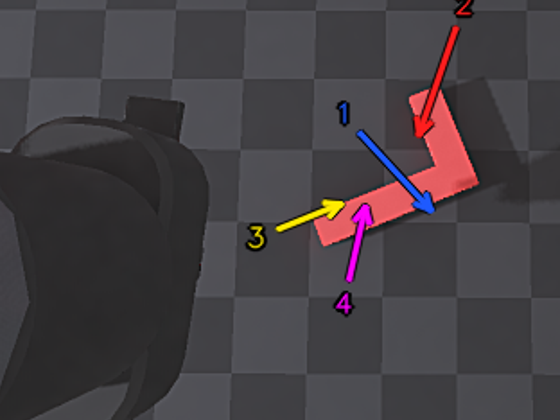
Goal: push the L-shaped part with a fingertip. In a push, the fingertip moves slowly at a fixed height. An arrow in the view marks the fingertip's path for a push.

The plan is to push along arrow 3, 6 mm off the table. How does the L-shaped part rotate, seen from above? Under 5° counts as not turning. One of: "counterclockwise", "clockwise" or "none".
none
